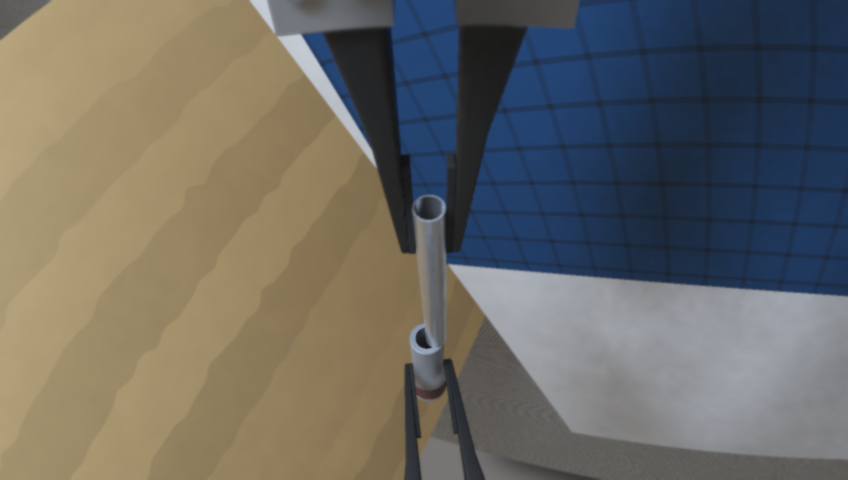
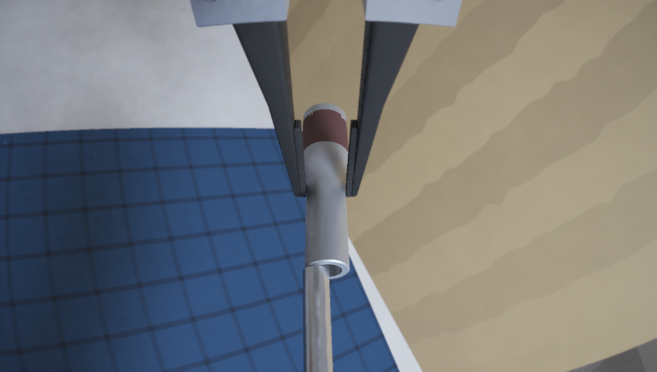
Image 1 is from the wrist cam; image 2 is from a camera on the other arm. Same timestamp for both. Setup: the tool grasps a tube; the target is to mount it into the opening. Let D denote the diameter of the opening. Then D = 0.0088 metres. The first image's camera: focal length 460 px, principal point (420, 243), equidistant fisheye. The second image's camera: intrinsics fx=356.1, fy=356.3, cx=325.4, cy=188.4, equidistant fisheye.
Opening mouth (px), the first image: (426, 338)
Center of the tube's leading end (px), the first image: (435, 338)
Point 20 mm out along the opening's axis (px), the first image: (425, 316)
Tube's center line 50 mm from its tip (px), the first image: (432, 275)
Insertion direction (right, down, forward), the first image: [0.03, 0.55, 0.84]
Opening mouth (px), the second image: (327, 270)
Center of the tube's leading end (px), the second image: (315, 271)
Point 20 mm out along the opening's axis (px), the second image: (328, 336)
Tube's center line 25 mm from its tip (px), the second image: (317, 355)
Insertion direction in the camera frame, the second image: [-0.01, -0.79, 0.62]
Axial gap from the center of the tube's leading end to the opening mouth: 0.5 mm
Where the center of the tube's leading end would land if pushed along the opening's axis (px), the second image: (315, 269)
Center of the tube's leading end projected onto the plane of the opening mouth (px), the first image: (435, 338)
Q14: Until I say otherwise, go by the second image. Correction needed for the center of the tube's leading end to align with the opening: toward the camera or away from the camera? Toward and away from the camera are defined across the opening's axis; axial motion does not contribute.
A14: Away
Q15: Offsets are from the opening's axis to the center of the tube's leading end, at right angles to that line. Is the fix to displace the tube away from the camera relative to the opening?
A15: Yes
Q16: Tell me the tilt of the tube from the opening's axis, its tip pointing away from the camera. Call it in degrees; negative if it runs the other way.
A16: 1
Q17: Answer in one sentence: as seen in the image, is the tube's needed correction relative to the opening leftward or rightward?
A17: Its needed correction is rightward.
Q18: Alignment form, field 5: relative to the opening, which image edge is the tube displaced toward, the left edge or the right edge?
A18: Left edge
